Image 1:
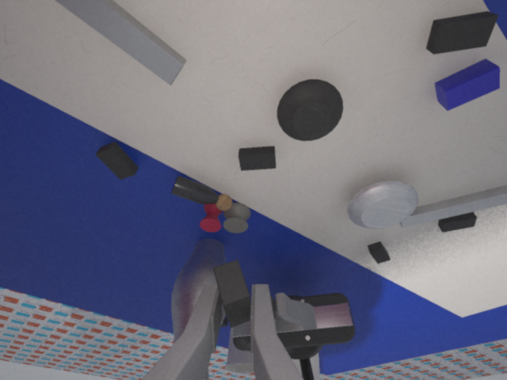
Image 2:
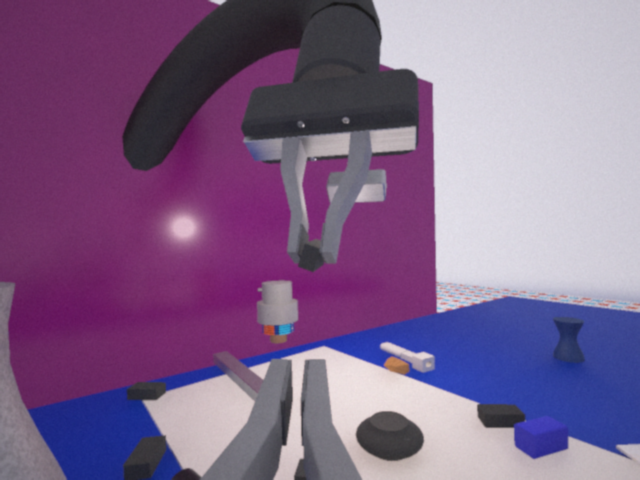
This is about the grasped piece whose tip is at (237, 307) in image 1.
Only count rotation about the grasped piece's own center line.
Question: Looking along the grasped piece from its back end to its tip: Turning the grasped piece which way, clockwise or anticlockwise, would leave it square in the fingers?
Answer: Clockwise
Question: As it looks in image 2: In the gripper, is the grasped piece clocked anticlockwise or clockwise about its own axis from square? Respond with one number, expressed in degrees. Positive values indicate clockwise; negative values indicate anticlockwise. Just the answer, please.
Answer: 20
